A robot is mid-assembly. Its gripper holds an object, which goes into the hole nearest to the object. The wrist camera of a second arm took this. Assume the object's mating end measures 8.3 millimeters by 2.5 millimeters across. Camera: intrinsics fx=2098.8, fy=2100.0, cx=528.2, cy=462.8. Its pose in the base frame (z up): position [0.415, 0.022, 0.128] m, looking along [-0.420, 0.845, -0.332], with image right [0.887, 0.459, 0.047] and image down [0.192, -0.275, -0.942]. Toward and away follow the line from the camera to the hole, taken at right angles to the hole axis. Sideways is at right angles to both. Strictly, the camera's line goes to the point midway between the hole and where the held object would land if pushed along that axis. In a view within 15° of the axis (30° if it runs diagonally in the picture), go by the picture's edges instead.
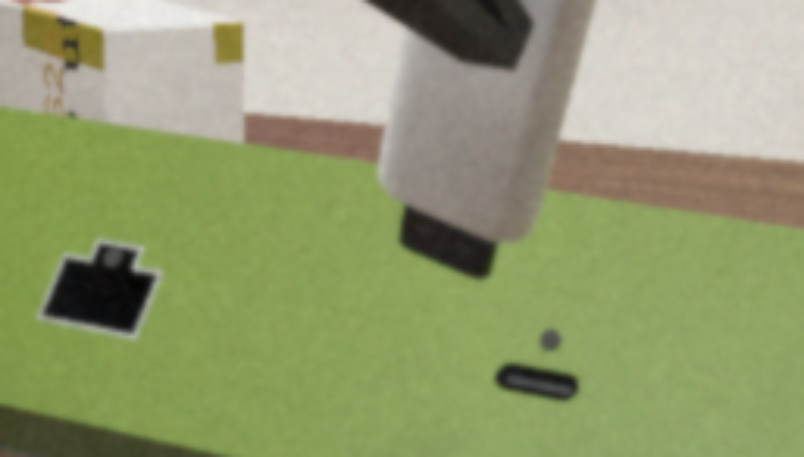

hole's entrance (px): (536, 381)
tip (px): (444, 256)
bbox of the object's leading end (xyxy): [397, 230, 491, 281]
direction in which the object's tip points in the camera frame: [-0.18, 0.57, 0.80]
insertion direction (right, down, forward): [0.34, 0.36, 0.87]
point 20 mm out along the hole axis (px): (457, 288)
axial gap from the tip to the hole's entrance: 23.7 mm
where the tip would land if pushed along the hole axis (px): (539, 370)
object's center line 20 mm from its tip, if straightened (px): (344, 136)

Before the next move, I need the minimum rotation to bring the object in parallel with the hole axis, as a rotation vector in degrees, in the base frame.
[23, -14, -18]

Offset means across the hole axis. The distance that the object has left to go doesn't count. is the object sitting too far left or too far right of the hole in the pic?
too far right

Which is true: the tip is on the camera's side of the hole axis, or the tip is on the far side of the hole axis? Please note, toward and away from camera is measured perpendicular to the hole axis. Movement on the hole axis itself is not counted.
far side

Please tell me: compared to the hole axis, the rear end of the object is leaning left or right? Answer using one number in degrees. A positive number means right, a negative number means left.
+31.9

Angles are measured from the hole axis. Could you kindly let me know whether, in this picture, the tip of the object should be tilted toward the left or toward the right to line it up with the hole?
The tip should be tilted toward the right.

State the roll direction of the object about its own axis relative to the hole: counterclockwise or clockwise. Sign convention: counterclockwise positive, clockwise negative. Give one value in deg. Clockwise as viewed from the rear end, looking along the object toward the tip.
-1.6

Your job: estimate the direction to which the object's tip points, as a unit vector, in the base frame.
[-0.38, 0.44, -0.81]

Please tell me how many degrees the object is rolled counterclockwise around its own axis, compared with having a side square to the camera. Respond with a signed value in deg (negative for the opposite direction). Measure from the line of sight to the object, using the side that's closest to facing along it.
-14.3
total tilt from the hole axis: 32.5 degrees
